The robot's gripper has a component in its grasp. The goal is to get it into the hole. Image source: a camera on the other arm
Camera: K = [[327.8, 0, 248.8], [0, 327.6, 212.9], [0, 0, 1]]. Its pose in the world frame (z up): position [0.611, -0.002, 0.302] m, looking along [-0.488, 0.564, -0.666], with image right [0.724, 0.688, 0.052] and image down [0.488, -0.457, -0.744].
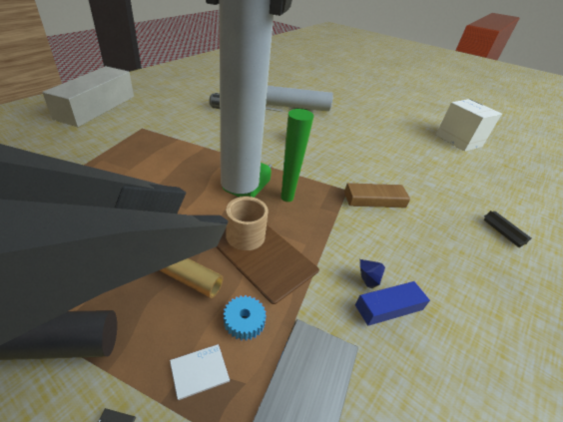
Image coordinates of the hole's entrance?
(247, 209)

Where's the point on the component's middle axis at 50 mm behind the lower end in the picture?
(242, 115)

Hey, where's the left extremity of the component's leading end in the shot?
(220, 180)

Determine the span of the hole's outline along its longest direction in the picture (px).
34 px

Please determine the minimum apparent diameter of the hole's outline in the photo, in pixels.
22 px

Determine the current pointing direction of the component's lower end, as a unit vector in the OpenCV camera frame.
[-0.05, 0.74, 0.67]

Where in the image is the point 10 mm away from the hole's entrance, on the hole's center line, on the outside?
(247, 200)

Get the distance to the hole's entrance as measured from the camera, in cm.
27.1 cm

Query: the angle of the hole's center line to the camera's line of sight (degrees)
49°

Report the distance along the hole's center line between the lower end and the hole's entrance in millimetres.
39.1 mm

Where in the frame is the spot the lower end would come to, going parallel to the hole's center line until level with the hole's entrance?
(238, 221)

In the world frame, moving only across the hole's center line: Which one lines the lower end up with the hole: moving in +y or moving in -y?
+y

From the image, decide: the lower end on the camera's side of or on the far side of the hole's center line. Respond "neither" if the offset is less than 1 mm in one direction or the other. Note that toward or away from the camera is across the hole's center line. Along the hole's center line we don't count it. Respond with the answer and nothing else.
camera's side

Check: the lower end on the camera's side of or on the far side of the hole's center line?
camera's side

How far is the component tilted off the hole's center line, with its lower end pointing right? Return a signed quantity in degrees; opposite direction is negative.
0

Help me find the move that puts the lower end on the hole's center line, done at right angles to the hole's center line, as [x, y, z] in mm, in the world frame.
[-4.8, 15.5, 0.0]

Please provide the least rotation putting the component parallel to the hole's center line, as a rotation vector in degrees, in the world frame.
[0, 0, 0]

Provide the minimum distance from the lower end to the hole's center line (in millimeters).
16.2 mm
